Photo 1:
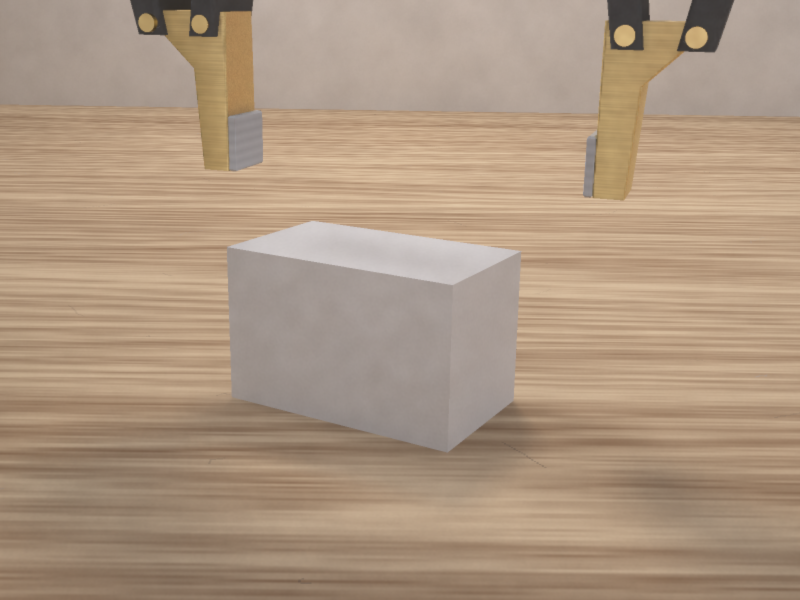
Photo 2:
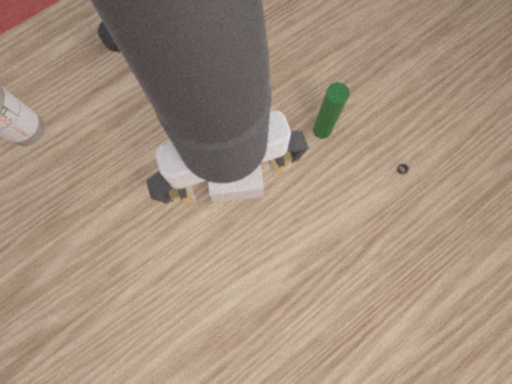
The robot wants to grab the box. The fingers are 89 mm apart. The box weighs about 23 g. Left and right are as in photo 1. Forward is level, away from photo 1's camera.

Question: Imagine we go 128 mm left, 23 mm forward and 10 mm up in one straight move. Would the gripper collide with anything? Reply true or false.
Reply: false
